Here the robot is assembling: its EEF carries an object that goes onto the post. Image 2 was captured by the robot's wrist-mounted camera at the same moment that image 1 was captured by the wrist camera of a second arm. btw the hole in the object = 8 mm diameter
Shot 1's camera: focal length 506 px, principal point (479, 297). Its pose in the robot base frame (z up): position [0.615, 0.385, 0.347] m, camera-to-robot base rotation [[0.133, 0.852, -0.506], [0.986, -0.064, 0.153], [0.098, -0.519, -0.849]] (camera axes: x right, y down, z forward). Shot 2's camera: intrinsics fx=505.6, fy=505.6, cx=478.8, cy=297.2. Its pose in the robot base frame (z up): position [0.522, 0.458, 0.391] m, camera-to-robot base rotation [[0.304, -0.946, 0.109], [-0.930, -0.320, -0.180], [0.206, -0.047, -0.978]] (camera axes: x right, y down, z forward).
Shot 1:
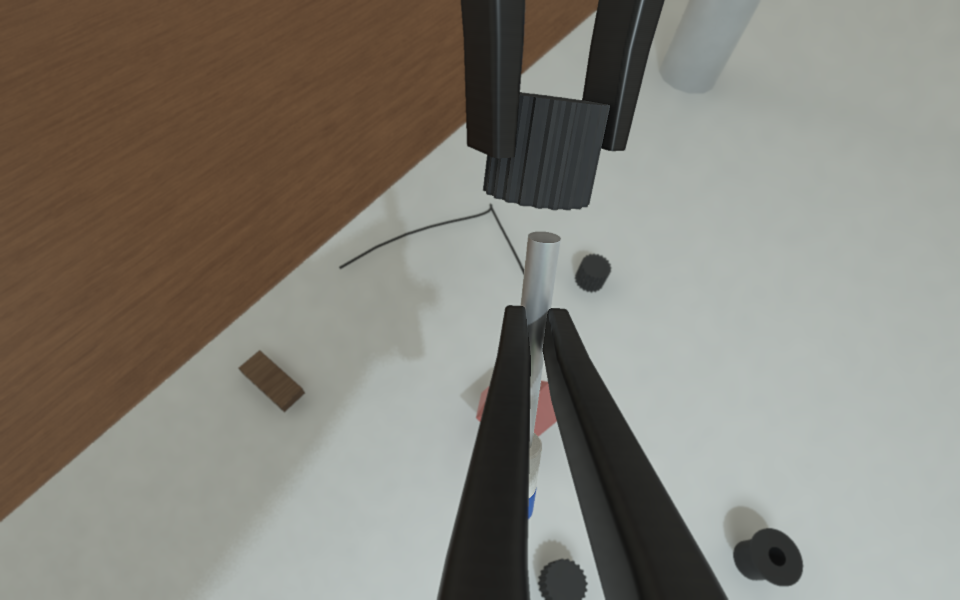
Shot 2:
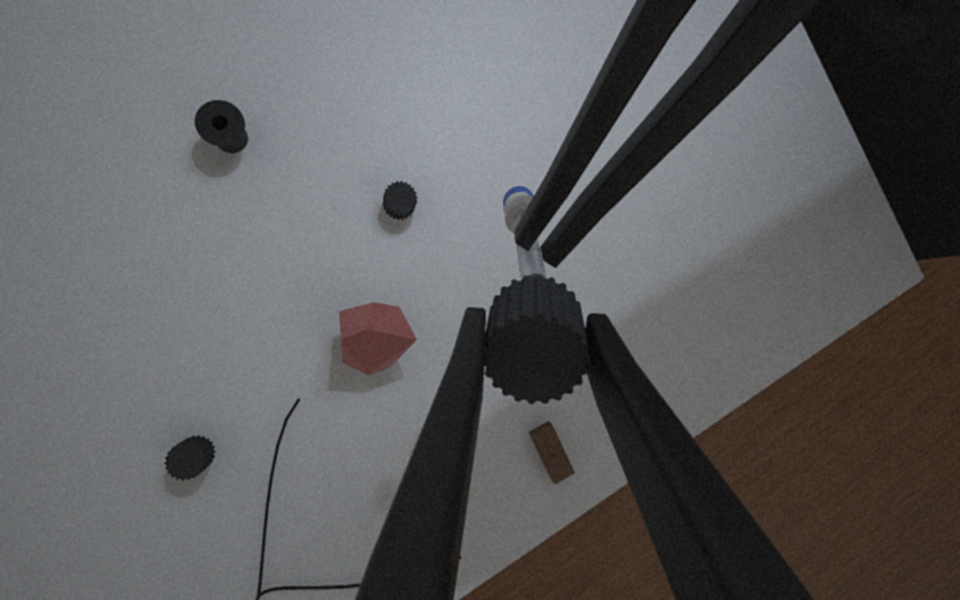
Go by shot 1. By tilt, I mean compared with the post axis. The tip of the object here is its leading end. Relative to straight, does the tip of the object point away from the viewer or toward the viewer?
toward
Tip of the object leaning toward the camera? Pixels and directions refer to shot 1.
Yes
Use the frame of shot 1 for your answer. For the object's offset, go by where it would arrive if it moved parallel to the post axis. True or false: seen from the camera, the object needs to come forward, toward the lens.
True
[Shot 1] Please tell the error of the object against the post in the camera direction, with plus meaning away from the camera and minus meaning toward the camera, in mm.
+4.4 mm
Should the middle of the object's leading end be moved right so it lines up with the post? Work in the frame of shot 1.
yes
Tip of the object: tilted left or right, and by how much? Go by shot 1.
Left by 3°
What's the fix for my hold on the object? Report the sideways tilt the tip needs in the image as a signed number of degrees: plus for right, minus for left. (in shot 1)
3°
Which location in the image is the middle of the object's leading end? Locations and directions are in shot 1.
(535, 195)
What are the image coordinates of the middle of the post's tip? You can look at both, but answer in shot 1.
(544, 237)
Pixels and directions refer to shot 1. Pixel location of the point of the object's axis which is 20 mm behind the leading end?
(550, 104)
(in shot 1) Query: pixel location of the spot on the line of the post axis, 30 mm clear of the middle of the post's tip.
(561, 99)
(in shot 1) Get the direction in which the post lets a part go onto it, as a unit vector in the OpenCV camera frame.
[-0.06, 0.89, 0.46]
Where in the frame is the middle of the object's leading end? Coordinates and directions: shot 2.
(535, 316)
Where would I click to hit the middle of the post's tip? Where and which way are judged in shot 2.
(535, 285)
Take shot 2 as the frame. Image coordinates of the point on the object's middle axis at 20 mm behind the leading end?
(535, 357)
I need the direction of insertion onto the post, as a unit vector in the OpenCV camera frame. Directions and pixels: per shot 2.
[0.02, -0.43, 0.90]
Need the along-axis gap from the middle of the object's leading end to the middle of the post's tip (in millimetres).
8.3 mm
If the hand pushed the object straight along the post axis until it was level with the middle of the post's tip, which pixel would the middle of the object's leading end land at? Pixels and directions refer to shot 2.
(532, 303)
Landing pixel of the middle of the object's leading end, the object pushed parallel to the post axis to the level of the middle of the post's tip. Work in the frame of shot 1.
(532, 229)
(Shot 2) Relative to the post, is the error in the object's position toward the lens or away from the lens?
Away from the lens
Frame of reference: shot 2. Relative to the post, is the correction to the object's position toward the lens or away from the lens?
Toward the lens
